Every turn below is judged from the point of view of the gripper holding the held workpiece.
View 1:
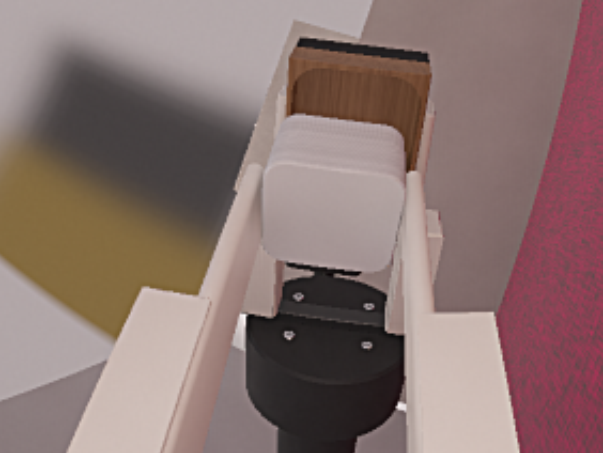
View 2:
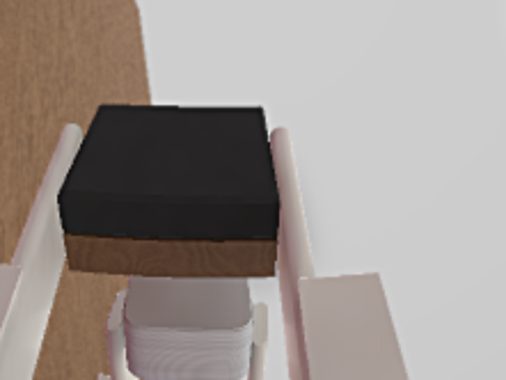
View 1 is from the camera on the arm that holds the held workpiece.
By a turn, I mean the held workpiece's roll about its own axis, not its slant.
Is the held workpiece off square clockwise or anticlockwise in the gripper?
clockwise

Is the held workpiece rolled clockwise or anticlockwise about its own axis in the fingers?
clockwise
